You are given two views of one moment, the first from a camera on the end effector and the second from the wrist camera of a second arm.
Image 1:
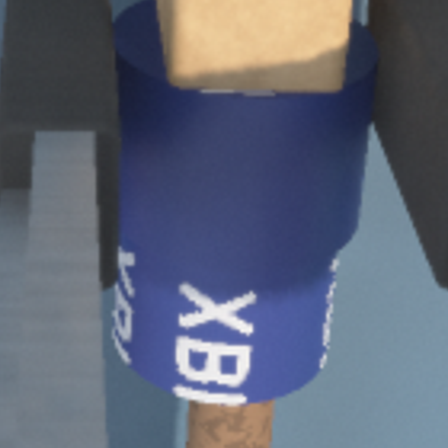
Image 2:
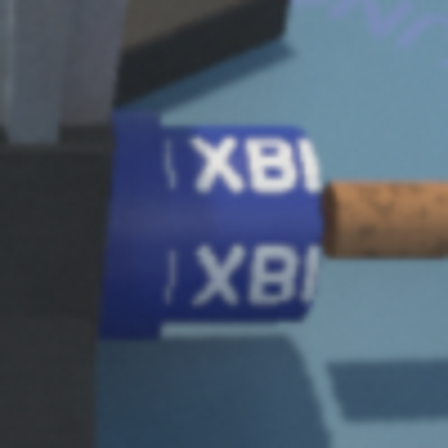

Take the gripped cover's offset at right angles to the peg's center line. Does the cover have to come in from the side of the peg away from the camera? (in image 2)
No
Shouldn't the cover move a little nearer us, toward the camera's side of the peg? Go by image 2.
No
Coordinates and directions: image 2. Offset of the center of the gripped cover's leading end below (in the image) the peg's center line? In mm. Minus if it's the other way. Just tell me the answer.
0.4
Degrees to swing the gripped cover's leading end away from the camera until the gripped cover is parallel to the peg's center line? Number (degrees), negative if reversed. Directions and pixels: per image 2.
0.7
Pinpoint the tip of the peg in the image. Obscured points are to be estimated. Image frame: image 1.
(233, 364)
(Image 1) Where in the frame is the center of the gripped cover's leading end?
(219, 338)
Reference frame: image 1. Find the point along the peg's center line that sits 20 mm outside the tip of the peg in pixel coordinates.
(245, 181)
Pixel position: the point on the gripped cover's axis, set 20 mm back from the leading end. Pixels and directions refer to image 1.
(234, 151)
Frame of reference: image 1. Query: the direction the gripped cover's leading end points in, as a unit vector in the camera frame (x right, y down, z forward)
[-0.03, 0.92, 0.39]
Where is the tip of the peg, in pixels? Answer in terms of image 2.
(328, 220)
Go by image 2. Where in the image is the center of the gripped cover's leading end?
(299, 225)
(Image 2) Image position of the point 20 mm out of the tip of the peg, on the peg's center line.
(135, 223)
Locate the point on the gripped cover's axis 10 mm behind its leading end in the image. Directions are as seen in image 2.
(201, 225)
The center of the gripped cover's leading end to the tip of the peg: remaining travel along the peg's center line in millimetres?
3.5 mm
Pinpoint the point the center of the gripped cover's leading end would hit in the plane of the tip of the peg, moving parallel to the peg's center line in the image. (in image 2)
(332, 224)
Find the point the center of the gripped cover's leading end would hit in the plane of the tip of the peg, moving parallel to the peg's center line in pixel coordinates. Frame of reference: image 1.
(217, 369)
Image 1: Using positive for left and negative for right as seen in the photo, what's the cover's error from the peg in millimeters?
+1.5 mm
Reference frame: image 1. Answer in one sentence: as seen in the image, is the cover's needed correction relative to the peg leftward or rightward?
Its needed correction is rightward.
